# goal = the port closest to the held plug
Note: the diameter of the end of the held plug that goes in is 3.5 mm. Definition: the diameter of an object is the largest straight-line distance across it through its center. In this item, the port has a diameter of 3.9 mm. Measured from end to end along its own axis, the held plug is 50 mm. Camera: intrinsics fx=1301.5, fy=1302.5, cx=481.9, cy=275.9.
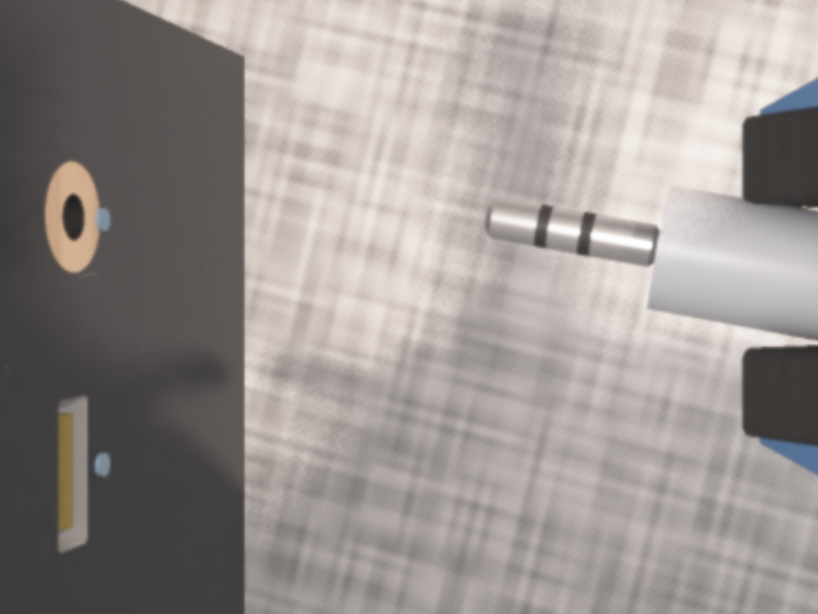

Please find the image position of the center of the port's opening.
(73, 217)
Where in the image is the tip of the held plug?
(488, 216)
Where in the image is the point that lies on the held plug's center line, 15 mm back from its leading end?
(670, 249)
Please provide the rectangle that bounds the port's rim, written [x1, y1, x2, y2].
[61, 193, 84, 240]
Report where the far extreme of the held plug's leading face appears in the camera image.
(490, 216)
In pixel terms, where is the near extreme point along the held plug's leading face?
(485, 216)
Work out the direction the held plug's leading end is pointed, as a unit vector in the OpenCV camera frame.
[-0.97, -0.18, 0.15]
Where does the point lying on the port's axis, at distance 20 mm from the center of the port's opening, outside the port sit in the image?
(305, 215)
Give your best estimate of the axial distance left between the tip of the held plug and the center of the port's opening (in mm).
34
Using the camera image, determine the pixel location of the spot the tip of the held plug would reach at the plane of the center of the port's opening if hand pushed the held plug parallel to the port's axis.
(99, 219)
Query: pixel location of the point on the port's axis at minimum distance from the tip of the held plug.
(477, 213)
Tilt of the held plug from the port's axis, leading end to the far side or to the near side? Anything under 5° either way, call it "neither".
neither
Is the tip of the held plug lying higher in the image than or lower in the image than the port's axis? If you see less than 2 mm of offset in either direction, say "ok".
ok
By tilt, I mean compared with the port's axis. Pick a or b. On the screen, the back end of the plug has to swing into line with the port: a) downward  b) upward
b
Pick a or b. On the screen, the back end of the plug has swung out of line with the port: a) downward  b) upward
a
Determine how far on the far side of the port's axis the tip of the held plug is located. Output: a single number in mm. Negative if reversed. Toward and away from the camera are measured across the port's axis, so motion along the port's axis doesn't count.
5
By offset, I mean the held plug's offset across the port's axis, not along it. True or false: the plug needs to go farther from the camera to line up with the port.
False
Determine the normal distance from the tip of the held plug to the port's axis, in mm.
5
